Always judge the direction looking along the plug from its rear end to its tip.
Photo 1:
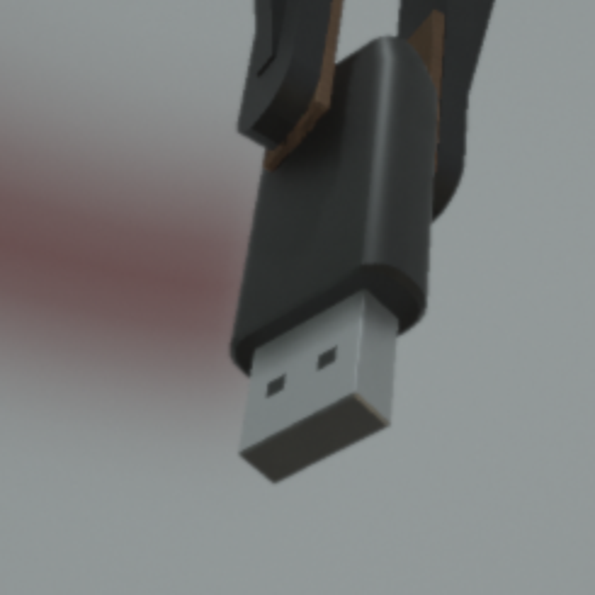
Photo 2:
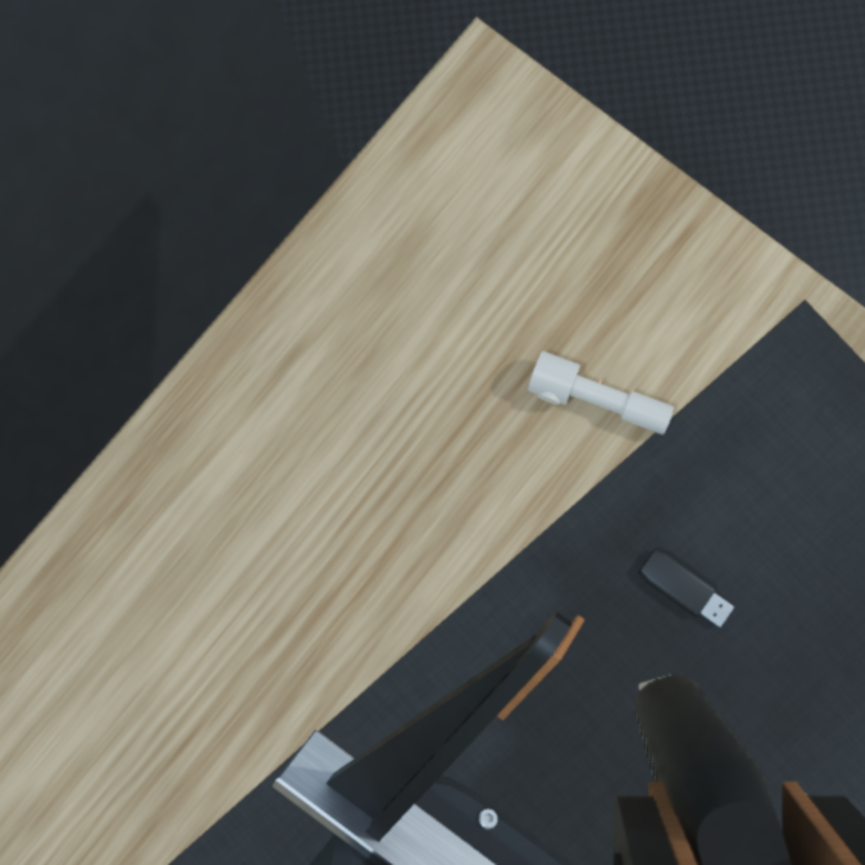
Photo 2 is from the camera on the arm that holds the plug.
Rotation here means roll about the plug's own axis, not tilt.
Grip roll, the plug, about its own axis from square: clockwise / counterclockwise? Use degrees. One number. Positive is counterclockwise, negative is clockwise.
16
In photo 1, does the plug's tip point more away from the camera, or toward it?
Toward
